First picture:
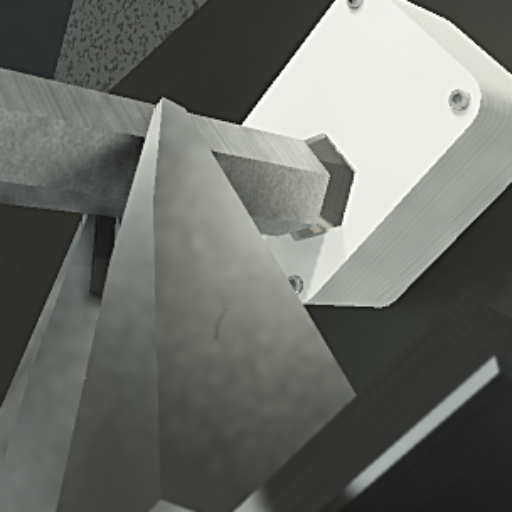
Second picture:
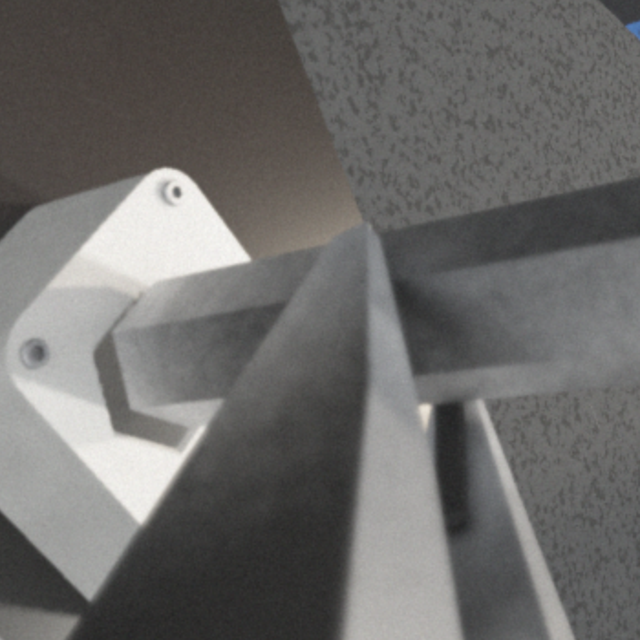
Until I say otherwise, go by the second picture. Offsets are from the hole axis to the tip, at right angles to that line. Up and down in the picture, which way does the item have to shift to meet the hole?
Down
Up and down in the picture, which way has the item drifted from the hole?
Up
